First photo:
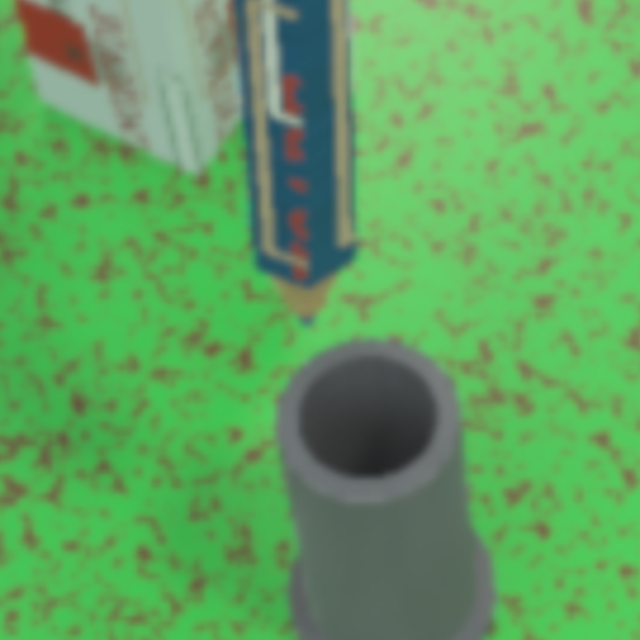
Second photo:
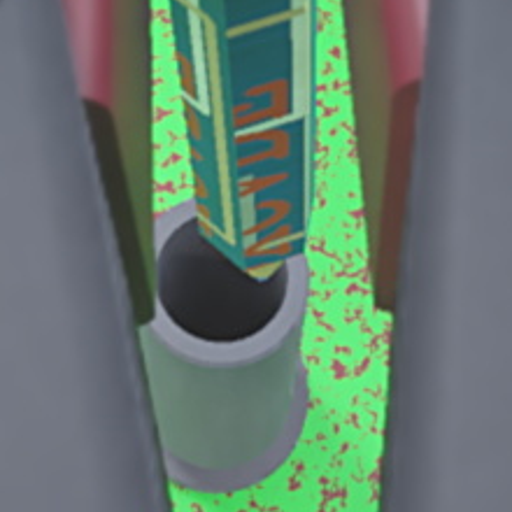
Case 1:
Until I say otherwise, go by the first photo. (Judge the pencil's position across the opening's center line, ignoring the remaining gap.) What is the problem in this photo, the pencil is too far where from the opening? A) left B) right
A

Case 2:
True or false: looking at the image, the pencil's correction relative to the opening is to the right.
True

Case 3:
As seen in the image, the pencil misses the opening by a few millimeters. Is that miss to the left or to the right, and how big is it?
To the left, 4 mm

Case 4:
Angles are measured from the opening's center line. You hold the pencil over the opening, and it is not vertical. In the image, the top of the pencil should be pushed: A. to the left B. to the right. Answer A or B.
A

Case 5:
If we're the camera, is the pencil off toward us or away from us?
away from us

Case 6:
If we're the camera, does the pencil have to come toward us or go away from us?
toward us

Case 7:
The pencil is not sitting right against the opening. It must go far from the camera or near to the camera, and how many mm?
Near to the camera, by 4 mm.
